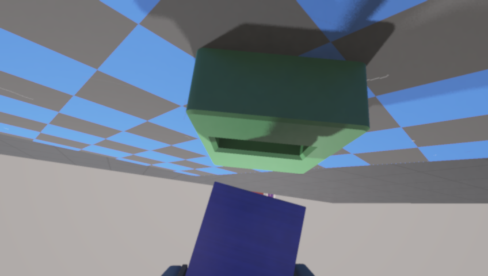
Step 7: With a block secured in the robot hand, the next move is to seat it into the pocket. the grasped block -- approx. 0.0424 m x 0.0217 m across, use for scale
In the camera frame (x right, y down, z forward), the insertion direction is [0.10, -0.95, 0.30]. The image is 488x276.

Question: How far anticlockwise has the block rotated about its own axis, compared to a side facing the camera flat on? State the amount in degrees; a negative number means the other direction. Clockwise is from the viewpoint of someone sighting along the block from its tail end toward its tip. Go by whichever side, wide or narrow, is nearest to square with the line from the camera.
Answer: -3
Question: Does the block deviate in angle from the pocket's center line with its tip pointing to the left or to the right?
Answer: right
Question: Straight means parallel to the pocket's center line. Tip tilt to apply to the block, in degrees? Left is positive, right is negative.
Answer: +10°
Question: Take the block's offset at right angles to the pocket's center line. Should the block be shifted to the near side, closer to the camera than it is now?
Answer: Yes
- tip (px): [258, 195]
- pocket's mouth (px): [260, 149]
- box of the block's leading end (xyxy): [214, 181, 306, 207]
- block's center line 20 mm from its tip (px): [247, 237]
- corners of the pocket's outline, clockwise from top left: [213, 138], [311, 147], [299, 159], [217, 151]
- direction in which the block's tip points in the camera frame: [0.27, -0.92, 0.29]
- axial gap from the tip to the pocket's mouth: 21.4 mm
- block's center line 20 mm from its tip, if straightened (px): [254, 239]
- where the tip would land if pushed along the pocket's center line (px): [261, 153]
